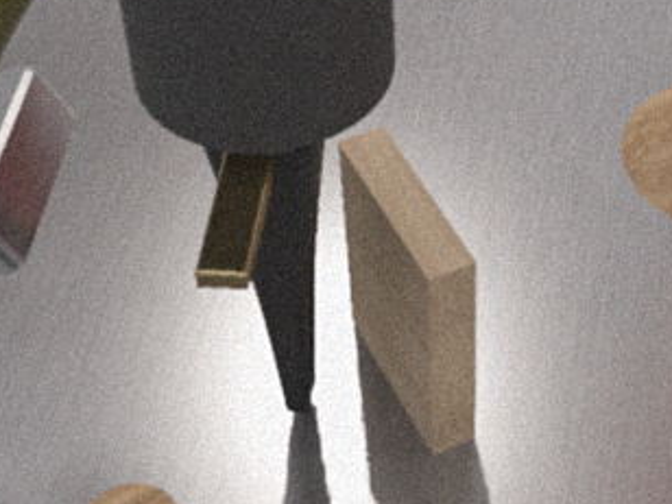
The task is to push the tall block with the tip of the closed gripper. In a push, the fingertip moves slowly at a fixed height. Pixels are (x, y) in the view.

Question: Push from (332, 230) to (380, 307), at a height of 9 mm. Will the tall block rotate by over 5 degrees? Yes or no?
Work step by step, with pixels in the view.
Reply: In the view, it goes mostly down.
The center of mass is at (408, 292). Projected to the push's height, it's at (410, 357).
The push's line passes through the center of mass.
Pushing down, through the center of mass, slides it with almost no turn.
Answer: No
